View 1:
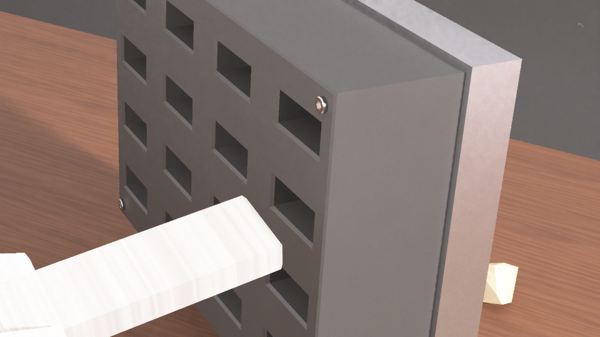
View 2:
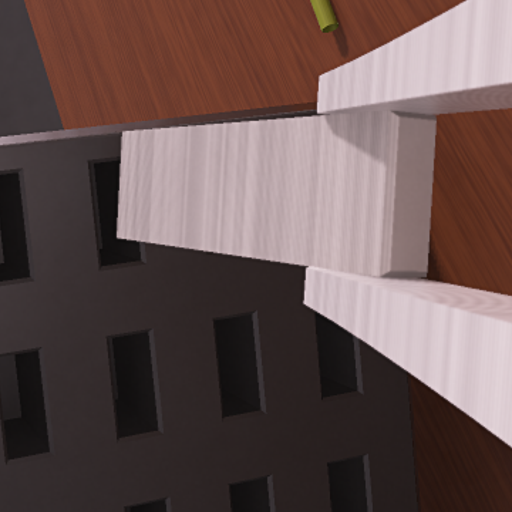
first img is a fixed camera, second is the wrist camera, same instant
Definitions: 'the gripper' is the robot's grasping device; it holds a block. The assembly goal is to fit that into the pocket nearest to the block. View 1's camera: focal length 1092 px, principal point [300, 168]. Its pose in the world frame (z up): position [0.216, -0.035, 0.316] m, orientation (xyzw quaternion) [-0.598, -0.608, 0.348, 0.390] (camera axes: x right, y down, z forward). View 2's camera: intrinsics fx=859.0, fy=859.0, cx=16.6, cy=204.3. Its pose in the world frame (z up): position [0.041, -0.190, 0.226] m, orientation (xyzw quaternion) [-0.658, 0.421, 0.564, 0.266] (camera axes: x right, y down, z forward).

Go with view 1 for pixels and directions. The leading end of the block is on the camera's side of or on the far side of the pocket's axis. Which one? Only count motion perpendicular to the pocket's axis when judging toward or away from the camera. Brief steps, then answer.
View 1: tip at [264, 230], pocket at [291, 209]
View 2: tip at [134, 185], pocket at [117, 212]
Let g be the gap along the axis, d the offset away from view 1's camera, and s the offset downward in view 1
s ≈ 4.2 mm
In view 1 it looks 9.0 mm out along the axis: 0.9 g + 0.44 d = 9.0
In view 2 it looks -6.9 mm across the axis (down is positive): 0.64 d - 0.77 s = -6.9
Solving: g = 12.8 mm, d = -5.7 mm
Answer: Camera's side
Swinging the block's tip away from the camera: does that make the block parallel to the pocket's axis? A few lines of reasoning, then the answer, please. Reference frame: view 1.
If it were straight, the block would be seen about 66° from end-on
It's seen about 72° from end-on
Its back end leans 72 - 66 = 6° away from the camera, so its tip points towards the camera
Answer: Yes
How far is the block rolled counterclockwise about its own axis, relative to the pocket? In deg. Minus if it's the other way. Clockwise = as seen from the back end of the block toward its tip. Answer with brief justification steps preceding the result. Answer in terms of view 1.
Across its tip, its midline runs from [247, 207] to [282, 254]
Matched to the pocket, that would run from [247, 212] to [281, 249]
So it's rolled about 10° clockwise
Answer: -10
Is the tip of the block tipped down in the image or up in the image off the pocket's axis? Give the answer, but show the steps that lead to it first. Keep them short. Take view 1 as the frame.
Tip at [264, 230]
50 mm back along its center line: [101, 291]
If it were straight, that would be at [99, 267]
The difference has a component of 24.8 px down in the image
At about 3.68 px/mm, that's 24.8 / 3.68 = 6.7 mm
Its back end leans asin(6.7 / 50) = 8° that way, so its tip points up in the image
Answer: Up
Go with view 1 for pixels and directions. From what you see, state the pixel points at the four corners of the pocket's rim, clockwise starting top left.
[272, 176], [313, 213], [311, 245], [271, 206]
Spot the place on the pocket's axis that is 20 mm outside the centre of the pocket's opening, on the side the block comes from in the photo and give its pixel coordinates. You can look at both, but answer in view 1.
[231, 223]
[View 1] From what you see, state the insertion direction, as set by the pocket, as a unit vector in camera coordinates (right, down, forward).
[0.88, -0.17, 0.45]
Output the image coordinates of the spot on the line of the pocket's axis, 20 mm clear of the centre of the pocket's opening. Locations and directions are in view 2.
[148, 218]
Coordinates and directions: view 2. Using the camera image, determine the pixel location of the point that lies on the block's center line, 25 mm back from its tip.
[198, 187]
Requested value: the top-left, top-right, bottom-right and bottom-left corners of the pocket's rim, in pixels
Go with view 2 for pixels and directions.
[91, 163], [132, 158], [142, 260], [102, 266]
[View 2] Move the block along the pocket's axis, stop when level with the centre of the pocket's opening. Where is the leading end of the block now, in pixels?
[116, 184]
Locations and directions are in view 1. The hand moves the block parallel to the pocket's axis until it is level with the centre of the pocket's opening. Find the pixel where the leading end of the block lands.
[302, 221]
